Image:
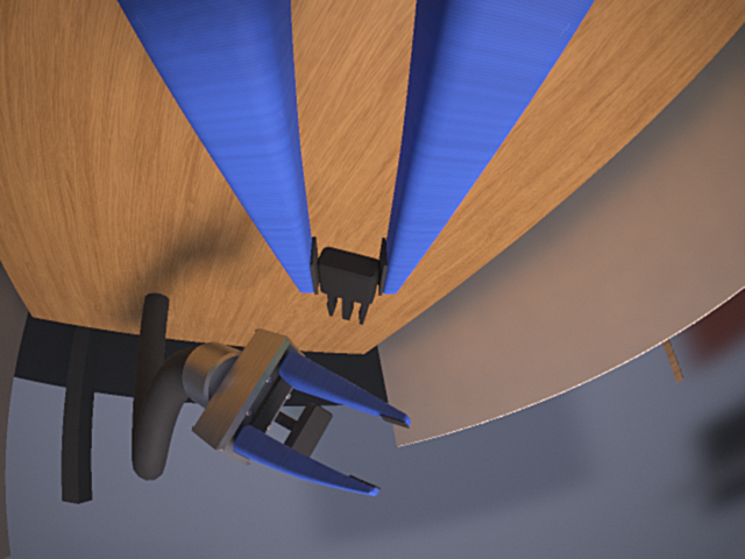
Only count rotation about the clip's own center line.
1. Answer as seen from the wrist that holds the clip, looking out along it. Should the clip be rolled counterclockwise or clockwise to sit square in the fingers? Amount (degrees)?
counterclockwise, 16°
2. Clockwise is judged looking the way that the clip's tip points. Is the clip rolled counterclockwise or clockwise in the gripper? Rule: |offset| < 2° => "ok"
clockwise
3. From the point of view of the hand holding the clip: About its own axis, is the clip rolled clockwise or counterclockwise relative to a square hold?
clockwise
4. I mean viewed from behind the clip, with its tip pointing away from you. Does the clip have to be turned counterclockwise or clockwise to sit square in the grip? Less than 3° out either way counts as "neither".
counterclockwise
